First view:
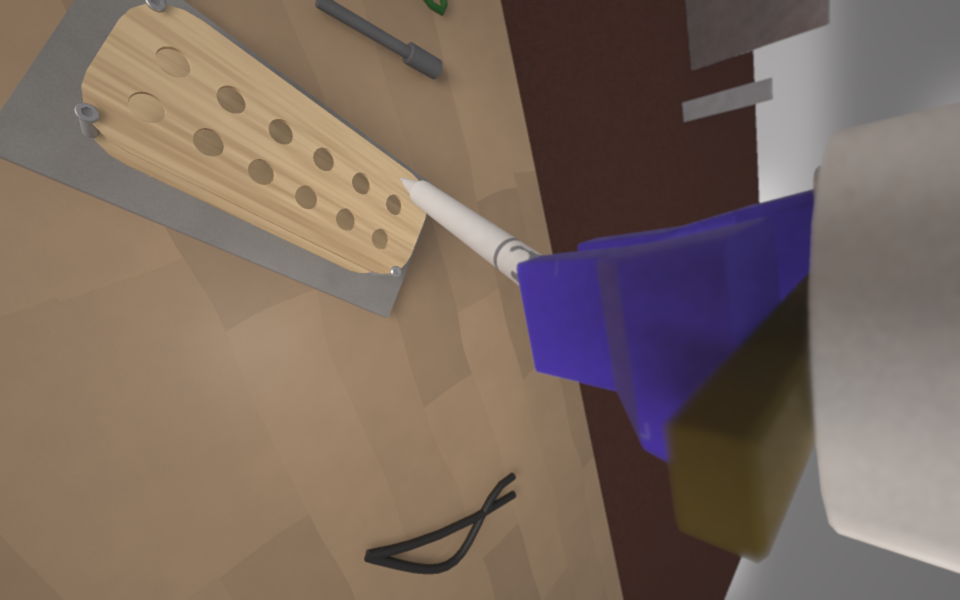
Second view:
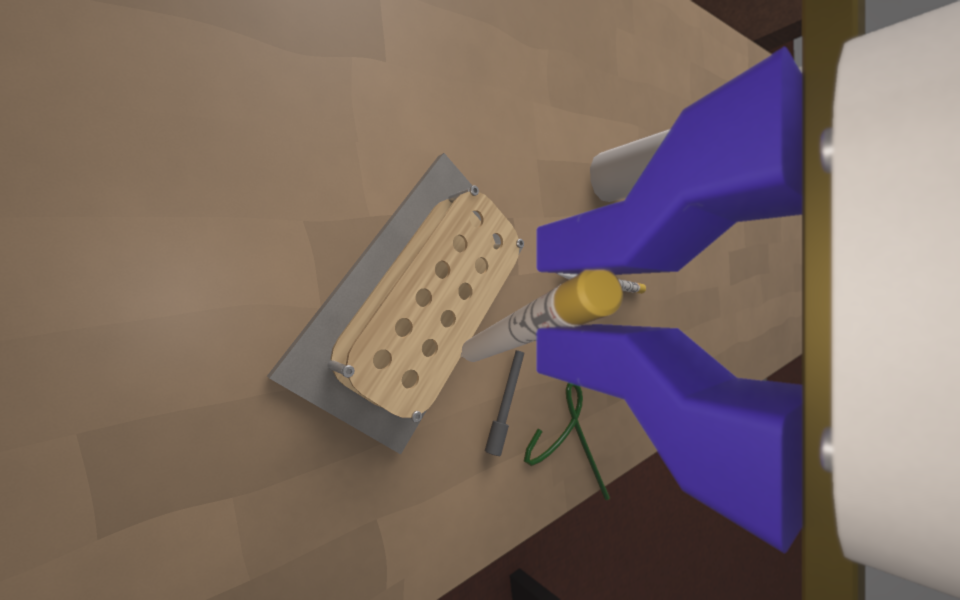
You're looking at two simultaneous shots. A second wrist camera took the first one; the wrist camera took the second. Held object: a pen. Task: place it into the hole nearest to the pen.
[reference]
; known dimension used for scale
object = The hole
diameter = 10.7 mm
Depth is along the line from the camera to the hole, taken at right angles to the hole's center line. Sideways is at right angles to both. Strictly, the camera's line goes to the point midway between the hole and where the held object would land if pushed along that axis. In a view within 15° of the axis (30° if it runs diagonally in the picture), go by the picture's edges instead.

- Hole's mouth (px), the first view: (362, 183)
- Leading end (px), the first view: (401, 178)
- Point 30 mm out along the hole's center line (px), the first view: (392, 173)
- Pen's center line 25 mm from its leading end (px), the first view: (423, 194)
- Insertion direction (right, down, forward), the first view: [-0.67, -0.06, 0.74]
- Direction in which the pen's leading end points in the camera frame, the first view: [-0.50, -0.47, 0.73]
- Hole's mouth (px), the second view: (430, 348)
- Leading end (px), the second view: (461, 355)
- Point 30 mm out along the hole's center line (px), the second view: (459, 353)
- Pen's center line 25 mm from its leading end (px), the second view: (473, 349)
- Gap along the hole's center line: 3.62 cm
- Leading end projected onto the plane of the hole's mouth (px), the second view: (425, 348)
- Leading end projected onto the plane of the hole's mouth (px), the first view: (363, 190)
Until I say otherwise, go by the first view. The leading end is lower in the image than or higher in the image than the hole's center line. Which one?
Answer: Lower
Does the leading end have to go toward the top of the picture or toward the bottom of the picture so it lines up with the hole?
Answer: Up
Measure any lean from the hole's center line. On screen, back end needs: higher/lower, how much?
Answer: Higher, 18.6°
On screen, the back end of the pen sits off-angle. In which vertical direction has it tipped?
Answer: Down
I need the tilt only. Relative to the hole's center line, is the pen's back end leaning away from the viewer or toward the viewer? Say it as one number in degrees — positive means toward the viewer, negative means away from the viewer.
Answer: 17.8
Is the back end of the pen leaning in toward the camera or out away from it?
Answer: toward
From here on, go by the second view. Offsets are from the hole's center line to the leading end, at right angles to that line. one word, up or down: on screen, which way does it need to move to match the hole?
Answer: up
